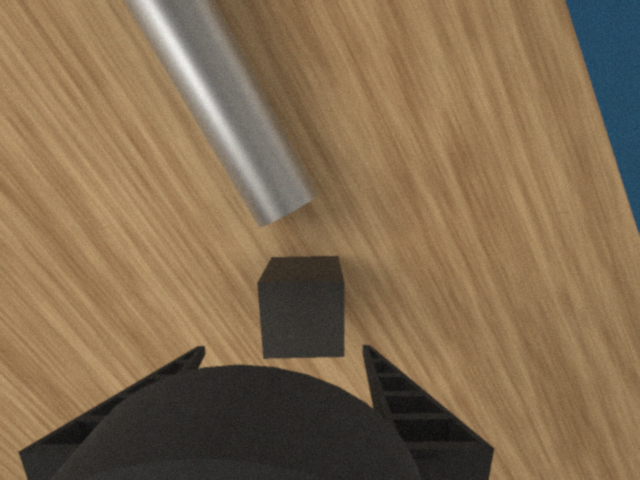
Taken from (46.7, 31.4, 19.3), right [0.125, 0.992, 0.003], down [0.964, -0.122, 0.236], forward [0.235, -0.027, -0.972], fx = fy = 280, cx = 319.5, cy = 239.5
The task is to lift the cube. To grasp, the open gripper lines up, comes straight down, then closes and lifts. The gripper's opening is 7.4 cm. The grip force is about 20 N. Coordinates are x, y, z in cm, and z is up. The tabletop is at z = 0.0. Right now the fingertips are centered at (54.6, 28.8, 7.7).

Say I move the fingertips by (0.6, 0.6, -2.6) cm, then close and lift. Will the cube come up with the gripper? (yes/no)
no

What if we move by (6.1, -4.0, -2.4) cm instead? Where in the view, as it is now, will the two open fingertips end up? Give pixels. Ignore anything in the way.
(177, 419) and (299, 419)

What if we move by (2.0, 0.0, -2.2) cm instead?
(228, 357) and (359, 356)

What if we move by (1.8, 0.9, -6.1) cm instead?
(258, 316) and (364, 315)

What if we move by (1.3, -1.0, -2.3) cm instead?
(208, 346) and (340, 345)

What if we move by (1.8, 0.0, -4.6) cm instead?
(239, 330) and (354, 329)

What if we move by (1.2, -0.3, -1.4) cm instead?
(214, 354) and (354, 353)

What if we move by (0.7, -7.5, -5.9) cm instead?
(134, 318) and (242, 317)
